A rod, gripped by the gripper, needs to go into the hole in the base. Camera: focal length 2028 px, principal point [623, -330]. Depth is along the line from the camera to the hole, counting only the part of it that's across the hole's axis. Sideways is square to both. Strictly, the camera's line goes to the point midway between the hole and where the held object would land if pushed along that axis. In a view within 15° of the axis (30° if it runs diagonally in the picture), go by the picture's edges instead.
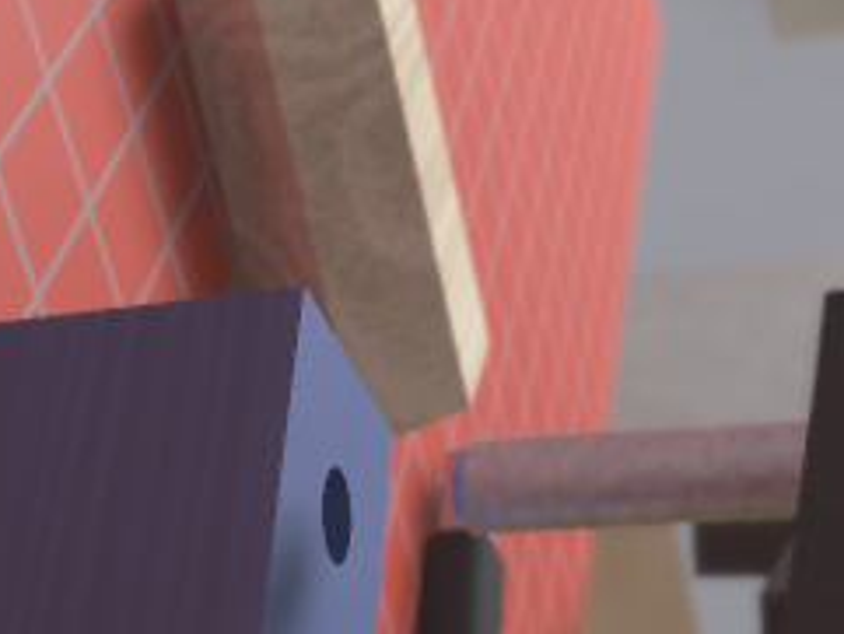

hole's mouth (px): [337, 515]
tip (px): [457, 487]
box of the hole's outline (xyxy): [322, 466, 351, 565]
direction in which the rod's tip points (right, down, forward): [-0.99, 0.10, 0.11]
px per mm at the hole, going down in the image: 16.3
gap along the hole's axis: 8.5 mm
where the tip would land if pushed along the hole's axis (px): [332, 500]
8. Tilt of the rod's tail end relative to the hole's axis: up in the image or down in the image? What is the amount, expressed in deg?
down, 2°
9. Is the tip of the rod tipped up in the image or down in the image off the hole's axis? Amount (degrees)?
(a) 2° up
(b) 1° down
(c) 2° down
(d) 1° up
a
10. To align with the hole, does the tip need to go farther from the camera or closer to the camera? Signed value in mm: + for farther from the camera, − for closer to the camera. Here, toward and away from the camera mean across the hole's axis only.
0.8
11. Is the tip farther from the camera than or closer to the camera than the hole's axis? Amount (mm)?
closer, 0.8 mm
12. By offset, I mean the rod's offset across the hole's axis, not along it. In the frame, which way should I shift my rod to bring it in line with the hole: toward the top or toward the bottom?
bottom
